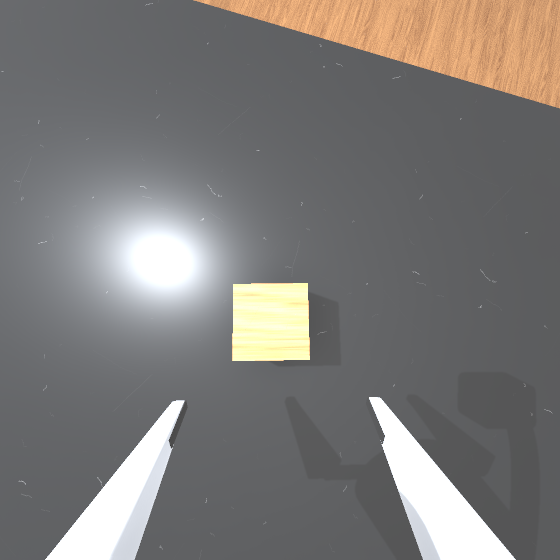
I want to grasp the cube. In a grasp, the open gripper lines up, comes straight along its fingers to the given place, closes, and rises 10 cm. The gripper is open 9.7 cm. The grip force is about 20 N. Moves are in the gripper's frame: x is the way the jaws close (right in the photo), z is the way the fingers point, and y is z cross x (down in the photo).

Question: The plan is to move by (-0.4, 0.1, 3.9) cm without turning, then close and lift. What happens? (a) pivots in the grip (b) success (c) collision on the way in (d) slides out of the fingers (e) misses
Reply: e
